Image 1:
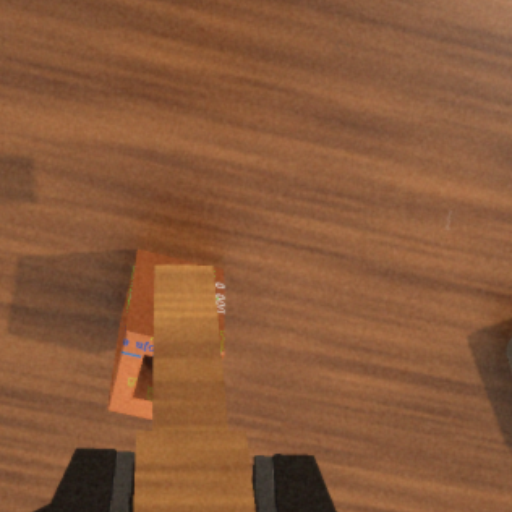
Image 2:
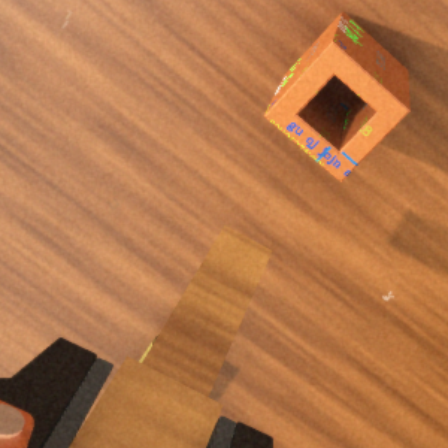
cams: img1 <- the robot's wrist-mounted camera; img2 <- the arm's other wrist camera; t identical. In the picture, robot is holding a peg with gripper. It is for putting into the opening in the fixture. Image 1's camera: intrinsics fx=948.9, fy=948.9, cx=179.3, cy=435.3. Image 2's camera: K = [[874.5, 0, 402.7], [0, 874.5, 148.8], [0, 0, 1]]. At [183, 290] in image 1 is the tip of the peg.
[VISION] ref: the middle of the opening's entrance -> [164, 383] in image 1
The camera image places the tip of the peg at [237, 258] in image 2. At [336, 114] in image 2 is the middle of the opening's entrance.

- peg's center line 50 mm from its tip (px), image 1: [189, 457]
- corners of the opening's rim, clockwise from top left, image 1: [143, 355], [196, 367], [183, 409], [132, 398]
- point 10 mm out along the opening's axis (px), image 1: [162, 410]
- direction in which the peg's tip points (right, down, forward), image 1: [-0.02, -0.60, 0.80]
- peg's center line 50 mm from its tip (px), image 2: [161, 404]
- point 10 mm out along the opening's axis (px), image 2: [333, 128]
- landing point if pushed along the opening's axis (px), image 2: [249, 227]
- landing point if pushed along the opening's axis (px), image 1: [185, 252]
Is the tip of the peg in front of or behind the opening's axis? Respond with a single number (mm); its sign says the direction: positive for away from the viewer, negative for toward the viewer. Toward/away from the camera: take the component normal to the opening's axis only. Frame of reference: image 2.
30.7
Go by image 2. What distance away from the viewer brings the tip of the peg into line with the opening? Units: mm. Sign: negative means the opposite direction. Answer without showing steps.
-30.7
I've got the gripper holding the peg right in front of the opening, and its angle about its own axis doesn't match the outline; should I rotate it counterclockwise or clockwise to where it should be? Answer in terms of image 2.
Rotate it 13° clockwise.
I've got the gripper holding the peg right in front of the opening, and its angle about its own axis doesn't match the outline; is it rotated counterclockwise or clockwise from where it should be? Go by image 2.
It's rotated 13° counterclockwise from where it should be.
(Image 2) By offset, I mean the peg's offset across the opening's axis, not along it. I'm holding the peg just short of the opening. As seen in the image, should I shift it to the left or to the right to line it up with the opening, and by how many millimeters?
To the right, 10.1 mm
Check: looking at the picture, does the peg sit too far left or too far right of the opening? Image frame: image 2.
Too far left
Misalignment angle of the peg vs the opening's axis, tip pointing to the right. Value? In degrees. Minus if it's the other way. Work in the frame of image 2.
3
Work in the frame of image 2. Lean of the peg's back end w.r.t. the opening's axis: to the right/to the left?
left
